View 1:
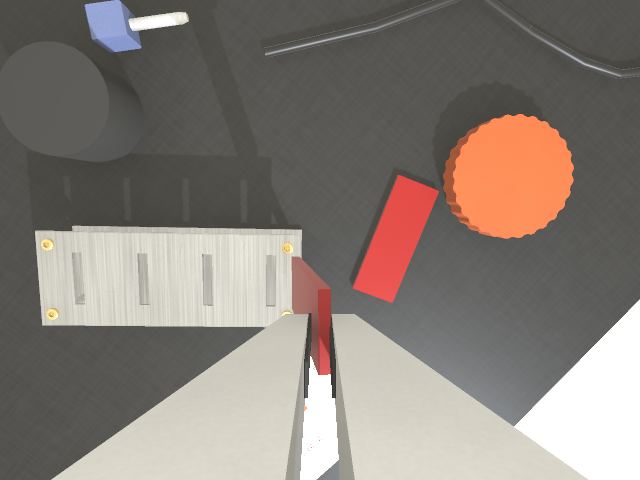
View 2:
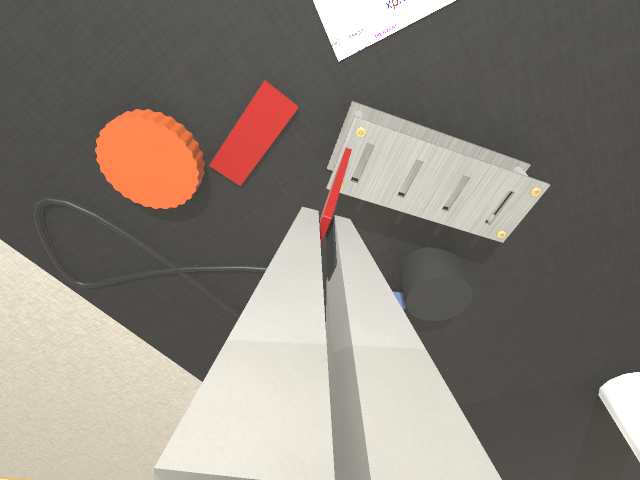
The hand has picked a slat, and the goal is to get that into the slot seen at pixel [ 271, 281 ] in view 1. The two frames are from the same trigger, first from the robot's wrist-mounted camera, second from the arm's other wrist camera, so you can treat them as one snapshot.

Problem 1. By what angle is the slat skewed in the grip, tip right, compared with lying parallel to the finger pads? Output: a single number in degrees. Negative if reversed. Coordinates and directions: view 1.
-11

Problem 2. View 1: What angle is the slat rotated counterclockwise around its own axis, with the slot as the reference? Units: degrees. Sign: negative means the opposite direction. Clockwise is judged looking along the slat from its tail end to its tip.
1

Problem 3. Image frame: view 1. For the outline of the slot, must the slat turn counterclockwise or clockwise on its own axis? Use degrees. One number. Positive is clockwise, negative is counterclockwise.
1

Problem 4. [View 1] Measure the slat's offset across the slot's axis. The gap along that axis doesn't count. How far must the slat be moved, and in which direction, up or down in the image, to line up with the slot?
1.3 mm down

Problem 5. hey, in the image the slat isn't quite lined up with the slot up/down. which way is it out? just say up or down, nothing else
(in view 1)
up

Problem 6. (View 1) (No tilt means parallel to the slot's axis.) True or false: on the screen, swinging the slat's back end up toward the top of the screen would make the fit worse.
True

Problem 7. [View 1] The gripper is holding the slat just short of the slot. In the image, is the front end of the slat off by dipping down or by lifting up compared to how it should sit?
down

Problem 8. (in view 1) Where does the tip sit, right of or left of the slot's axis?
right

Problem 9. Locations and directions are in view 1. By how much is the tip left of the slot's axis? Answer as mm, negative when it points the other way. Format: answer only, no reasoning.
-10.9

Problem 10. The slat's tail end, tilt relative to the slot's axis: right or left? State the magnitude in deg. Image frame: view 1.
right, 9°

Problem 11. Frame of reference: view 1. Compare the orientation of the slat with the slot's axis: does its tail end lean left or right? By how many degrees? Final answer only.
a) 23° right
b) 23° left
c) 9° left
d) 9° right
d
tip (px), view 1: (295, 282)
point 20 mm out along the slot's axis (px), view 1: (265, 293)
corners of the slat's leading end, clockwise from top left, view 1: (291, 256), (299, 256), (299, 308), (292, 308)
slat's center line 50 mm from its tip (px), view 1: (317, 319)
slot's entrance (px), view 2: (362, 163)
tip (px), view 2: (341, 167)
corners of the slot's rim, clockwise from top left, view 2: (367, 142), (374, 145), (357, 183), (350, 181)
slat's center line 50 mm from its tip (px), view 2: (323, 224)
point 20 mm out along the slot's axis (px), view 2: (364, 182)
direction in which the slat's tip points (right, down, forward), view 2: [0.18, -0.59, 0.79]
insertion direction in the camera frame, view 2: [0.03, -0.61, 0.79]
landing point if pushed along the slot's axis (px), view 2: (341, 160)
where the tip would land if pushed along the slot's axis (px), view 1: (296, 277)
